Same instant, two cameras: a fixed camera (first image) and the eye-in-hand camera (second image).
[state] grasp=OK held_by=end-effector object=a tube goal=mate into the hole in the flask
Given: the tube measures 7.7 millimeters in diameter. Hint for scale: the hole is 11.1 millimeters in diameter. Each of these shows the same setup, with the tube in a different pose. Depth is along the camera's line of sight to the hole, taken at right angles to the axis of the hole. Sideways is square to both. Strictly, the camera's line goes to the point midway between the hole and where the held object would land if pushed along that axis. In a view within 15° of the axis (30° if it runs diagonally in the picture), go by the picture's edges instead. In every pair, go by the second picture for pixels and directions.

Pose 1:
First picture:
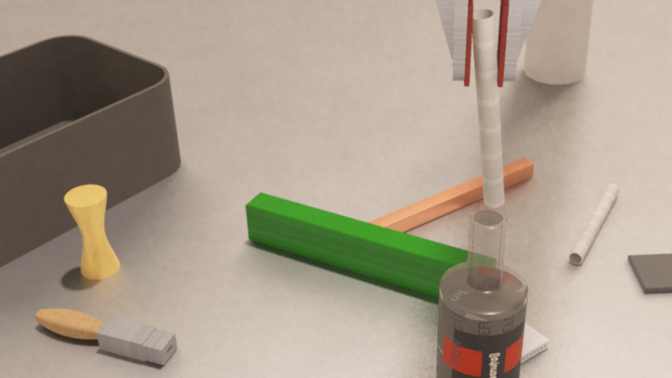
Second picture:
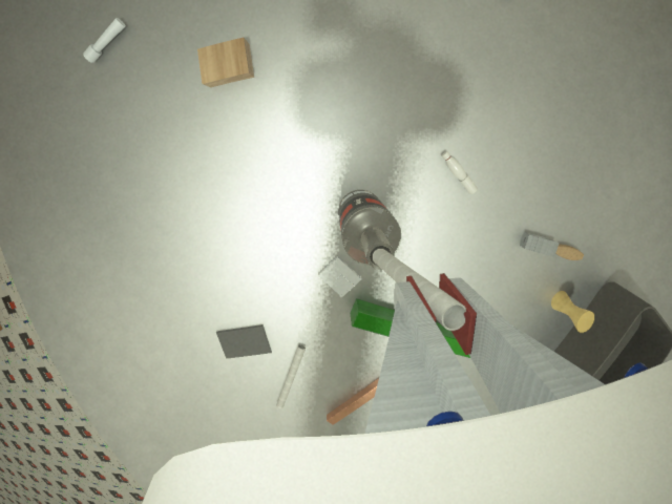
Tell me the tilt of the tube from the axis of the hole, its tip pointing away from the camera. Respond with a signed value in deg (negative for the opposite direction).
+4

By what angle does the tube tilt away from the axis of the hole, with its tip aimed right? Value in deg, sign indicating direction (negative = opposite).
-8

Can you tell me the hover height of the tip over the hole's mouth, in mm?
9.8

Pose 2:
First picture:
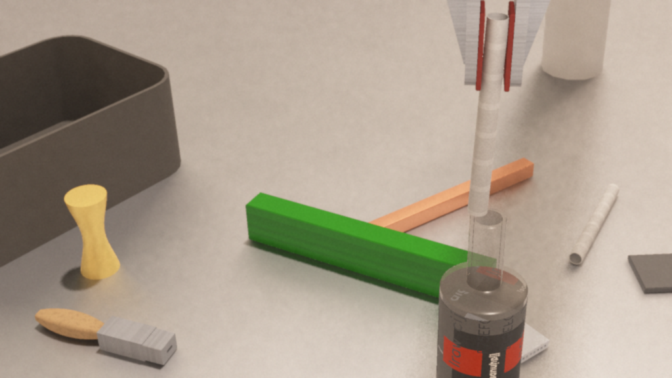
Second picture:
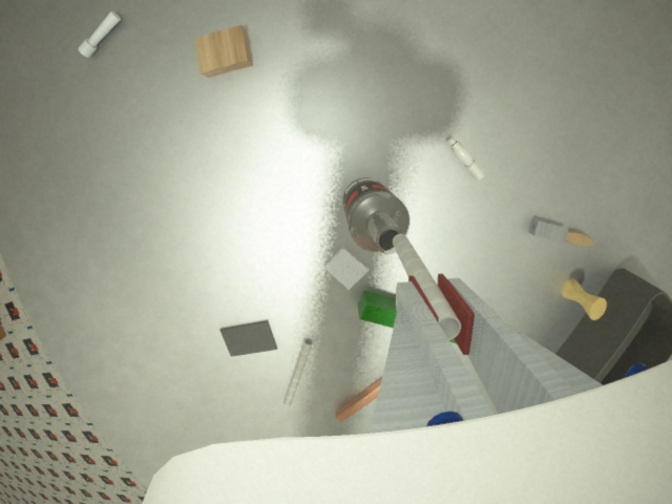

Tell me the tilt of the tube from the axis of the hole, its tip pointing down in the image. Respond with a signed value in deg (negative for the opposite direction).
0

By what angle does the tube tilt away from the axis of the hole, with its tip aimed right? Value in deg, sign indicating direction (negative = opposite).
+2

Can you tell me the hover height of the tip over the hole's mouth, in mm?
2.9

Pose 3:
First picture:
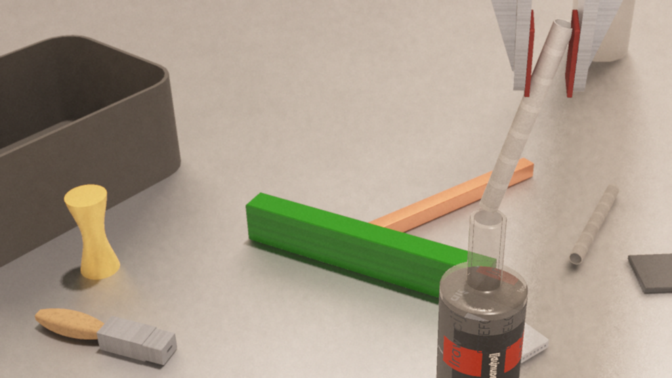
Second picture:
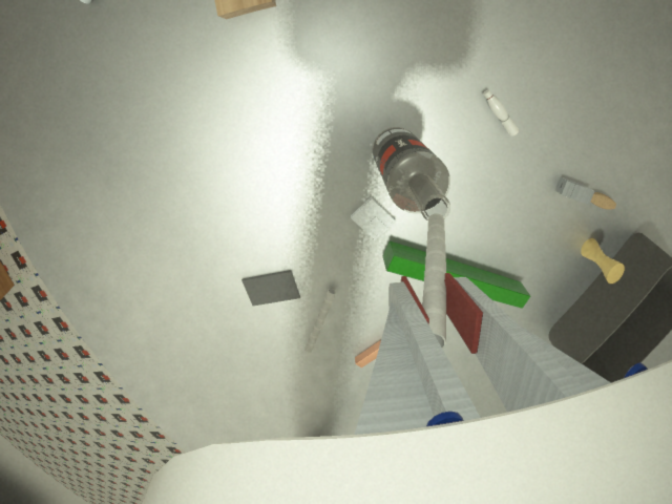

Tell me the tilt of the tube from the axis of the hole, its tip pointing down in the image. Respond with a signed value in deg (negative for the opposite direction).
0

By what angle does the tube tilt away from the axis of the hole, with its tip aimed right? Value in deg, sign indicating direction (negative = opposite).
+15

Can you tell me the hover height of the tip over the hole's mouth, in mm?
1.9

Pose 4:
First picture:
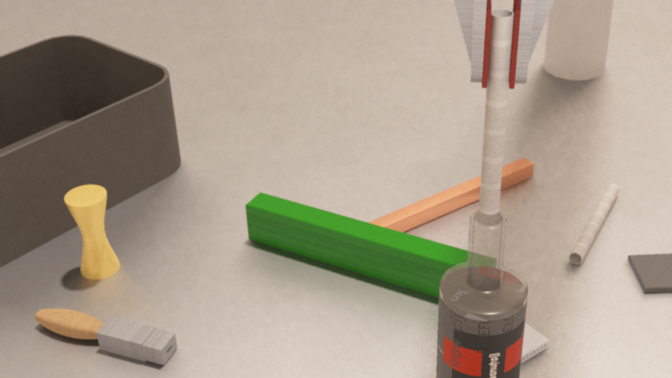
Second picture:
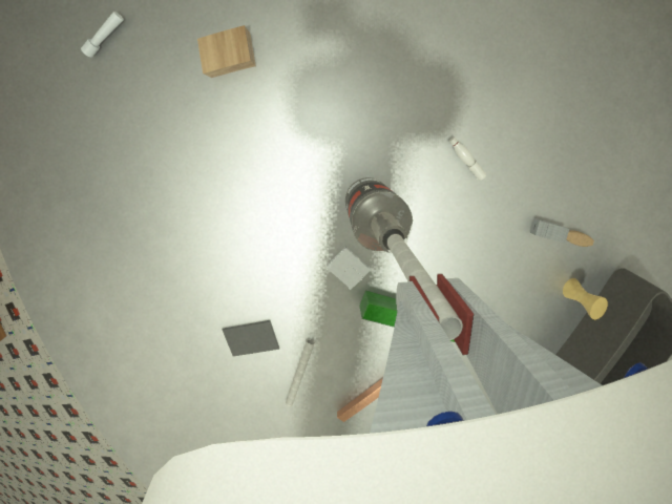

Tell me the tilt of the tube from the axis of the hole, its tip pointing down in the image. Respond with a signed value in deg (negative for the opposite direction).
0

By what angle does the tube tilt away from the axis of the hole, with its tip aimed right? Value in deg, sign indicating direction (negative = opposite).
0

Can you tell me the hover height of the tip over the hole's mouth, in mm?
3.9
